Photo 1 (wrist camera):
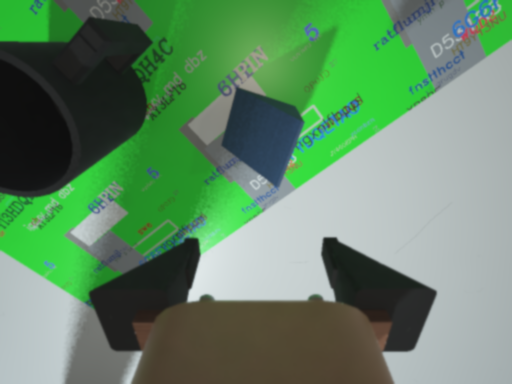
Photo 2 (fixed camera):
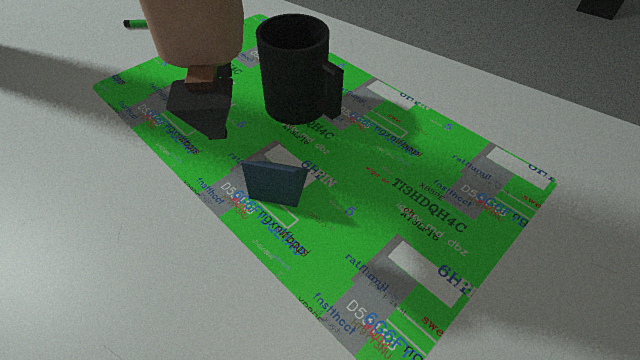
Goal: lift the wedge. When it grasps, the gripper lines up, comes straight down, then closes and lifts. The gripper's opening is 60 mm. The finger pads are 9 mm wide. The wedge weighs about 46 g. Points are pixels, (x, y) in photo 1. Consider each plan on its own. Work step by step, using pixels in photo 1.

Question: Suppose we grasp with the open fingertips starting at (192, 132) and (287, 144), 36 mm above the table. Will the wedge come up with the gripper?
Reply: Way in: a finger hits the wedge at (293, 142).
Answer: No

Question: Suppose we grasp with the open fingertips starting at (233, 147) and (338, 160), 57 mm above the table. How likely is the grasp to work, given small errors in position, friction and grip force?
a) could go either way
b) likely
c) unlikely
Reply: Way in: clear.
Between the pads: nothing. They close 10 mm short of it.
Answer: c
